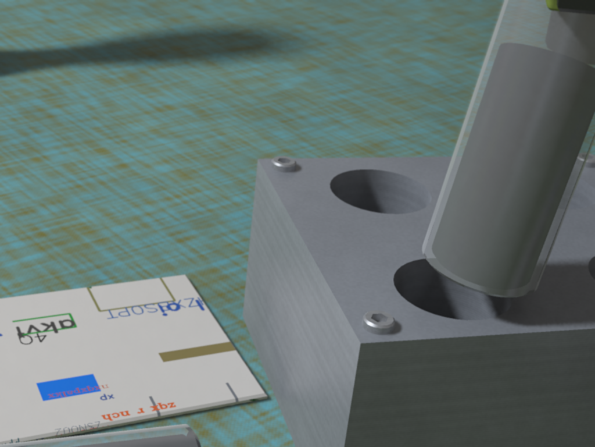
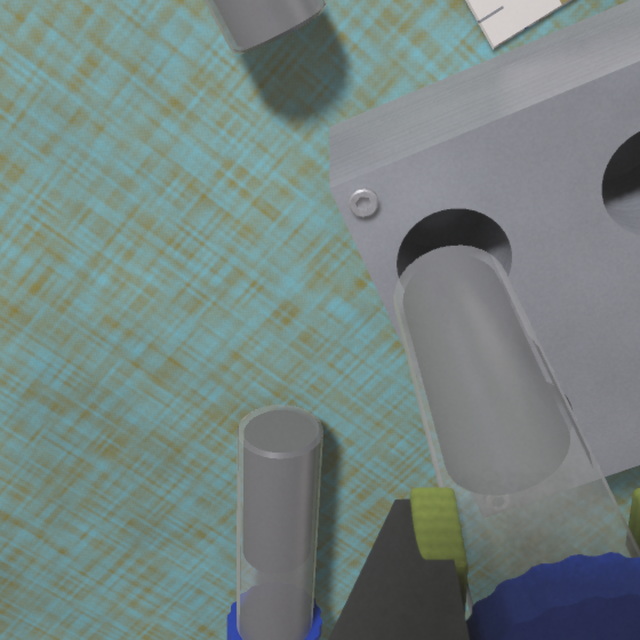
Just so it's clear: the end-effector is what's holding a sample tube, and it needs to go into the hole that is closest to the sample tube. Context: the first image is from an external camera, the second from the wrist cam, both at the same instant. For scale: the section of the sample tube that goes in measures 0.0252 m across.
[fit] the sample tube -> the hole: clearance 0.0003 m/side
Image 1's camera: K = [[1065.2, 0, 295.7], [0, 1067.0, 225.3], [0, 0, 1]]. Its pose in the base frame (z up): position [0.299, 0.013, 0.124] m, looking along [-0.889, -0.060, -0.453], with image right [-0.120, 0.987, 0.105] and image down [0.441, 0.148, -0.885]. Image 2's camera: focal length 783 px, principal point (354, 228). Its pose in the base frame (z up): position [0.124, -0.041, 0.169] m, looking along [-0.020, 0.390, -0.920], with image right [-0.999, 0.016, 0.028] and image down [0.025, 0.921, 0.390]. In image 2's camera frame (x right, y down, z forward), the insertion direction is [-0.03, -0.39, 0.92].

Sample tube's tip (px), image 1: (478, 269)
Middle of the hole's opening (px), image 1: (453, 287)
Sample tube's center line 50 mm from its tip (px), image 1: (560, 41)
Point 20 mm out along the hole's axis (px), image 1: (469, 203)
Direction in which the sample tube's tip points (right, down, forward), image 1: [-0.25, 0.89, 0.39]
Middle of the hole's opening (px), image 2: (454, 262)
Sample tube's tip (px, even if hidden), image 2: (450, 292)
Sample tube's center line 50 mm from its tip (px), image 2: (514, 470)
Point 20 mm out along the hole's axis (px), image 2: (469, 305)
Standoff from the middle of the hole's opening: 6.1 mm
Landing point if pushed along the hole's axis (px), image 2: (446, 279)
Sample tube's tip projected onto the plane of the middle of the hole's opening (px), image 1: (473, 294)
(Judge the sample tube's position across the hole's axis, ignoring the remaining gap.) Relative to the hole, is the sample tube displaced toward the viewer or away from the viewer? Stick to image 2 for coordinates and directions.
Away from the viewer
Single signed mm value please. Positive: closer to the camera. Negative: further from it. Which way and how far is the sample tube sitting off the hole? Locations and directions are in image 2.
-3.6
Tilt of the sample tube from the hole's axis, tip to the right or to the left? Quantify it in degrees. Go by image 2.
Left, 1.6 degrees
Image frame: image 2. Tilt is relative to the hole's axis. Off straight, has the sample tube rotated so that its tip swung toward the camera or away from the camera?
Toward the camera
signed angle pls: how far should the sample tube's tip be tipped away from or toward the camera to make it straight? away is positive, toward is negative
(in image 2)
+8.8°
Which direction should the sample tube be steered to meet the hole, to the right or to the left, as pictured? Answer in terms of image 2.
It should be steered to the right.
